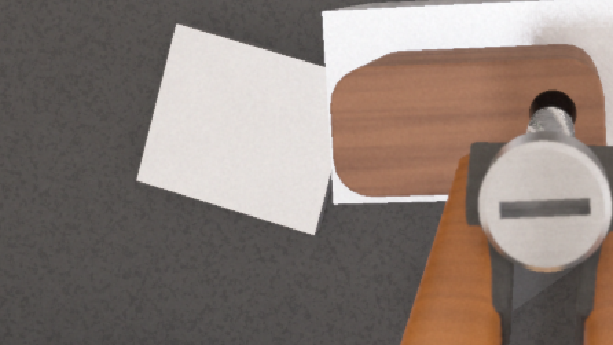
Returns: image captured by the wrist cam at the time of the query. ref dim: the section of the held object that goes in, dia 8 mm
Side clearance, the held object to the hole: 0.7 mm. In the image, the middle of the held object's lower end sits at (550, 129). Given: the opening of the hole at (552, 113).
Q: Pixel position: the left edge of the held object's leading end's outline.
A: (528, 128)

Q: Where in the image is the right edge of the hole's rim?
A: (576, 113)

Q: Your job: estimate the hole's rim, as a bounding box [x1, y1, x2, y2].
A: [529, 90, 576, 137]

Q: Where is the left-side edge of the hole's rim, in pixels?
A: (529, 113)

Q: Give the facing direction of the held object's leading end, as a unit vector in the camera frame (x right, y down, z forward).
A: [0.09, -0.05, 0.99]

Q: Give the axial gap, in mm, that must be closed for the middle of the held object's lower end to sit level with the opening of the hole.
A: Hard to tell when looking along the axis: about 19 to 39 mm. A side view would settle it.

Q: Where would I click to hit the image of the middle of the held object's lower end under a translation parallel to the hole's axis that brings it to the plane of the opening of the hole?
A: (552, 106)

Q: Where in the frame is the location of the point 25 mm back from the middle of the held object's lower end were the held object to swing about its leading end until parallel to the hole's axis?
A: (548, 158)

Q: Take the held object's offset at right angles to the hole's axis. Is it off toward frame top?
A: Yes
